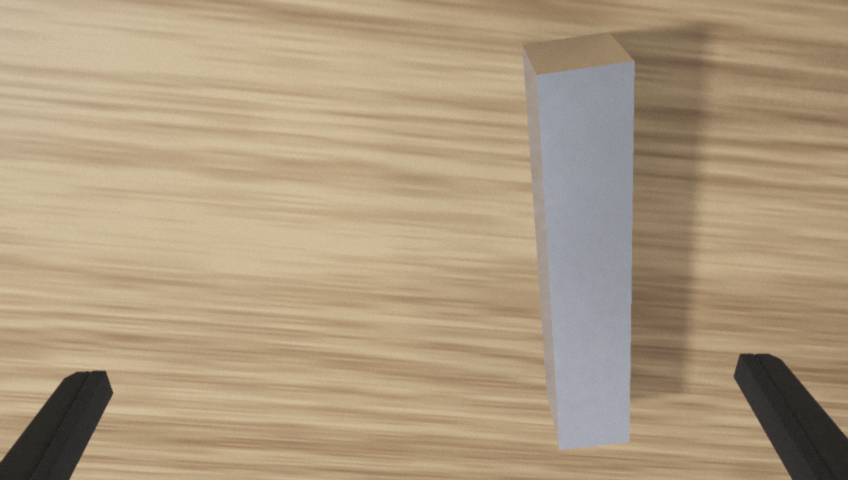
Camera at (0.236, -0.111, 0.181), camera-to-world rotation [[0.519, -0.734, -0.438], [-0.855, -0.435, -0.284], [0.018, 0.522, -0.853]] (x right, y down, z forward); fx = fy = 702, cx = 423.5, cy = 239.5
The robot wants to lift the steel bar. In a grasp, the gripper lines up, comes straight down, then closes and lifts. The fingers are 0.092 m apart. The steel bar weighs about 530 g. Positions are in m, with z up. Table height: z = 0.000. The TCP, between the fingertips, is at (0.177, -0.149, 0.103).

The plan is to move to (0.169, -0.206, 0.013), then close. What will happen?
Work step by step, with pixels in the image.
Open fingertips: (414, 256) and (737, 247)
Their height above the table: 0.013 m
Way in: clear.
The fingers overlap it by 0.012 m from their tips.
Width at the pads: 0.022 m
Once gripped, the pads press on it about 5° from head-on.
Weight: about 530 g
Center of mass: (581, 264), 0.004 m horizontally from the middle of where it's gripped
The pads can hold that.
Answer: It's held firmly, and lifts cleanly.

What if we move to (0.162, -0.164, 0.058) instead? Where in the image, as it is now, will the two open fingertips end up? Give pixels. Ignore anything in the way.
(230, 307) and (656, 296)
